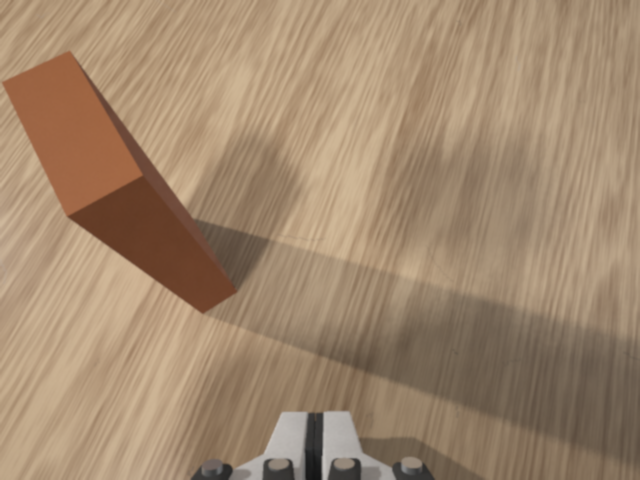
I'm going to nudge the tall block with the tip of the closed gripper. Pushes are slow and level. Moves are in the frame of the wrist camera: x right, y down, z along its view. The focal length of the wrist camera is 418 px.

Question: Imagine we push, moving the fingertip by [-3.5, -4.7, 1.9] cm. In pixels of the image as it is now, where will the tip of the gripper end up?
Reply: [217, 288]

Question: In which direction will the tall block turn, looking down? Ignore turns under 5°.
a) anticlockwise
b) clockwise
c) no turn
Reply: c

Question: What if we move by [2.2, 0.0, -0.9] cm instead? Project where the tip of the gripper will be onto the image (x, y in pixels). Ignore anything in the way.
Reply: [394, 464]
